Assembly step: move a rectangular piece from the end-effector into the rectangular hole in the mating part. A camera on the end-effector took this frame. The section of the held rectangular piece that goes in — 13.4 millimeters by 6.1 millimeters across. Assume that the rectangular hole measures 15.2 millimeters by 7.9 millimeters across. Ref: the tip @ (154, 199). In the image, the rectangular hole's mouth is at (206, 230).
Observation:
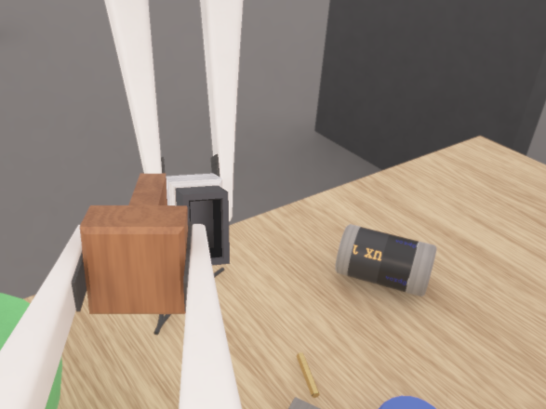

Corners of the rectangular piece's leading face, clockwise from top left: (140, 173), (166, 173), (168, 224), (143, 224)
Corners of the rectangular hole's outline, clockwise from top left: (190, 202), (221, 199), (222, 257), (192, 260)
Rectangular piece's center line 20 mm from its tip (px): (144, 236)
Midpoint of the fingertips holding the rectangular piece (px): (143, 235)
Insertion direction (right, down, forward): [-0.25, -0.20, 0.95]
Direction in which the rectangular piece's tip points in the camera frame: [-0.01, -0.42, 0.91]
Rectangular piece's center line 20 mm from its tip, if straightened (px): (167, 216)
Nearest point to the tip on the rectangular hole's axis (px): (208, 232)
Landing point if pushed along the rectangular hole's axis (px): (153, 197)

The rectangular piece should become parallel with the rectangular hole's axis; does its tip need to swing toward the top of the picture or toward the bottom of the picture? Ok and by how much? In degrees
Down, 12 deg

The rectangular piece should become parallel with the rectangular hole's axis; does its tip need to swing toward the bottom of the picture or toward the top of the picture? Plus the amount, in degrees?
Down, 12 deg

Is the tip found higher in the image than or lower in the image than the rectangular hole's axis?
Higher

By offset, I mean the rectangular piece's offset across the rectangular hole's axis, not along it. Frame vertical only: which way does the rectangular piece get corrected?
Toward the bottom

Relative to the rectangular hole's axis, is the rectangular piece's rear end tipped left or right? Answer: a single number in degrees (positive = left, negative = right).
13
